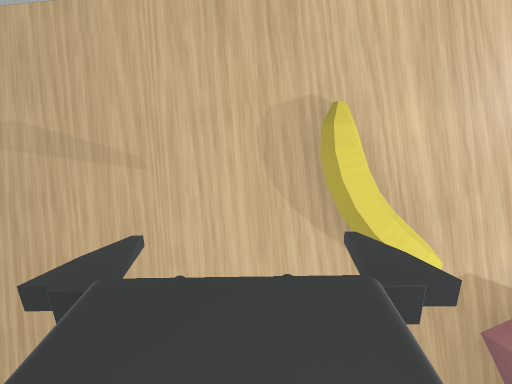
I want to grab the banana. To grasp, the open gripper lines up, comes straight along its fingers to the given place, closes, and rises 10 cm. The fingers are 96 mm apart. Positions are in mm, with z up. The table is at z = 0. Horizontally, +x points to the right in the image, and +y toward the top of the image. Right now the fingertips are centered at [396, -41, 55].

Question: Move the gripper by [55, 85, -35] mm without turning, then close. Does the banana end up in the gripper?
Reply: No

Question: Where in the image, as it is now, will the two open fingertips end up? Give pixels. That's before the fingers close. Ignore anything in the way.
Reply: [259, 91] and [420, 86]
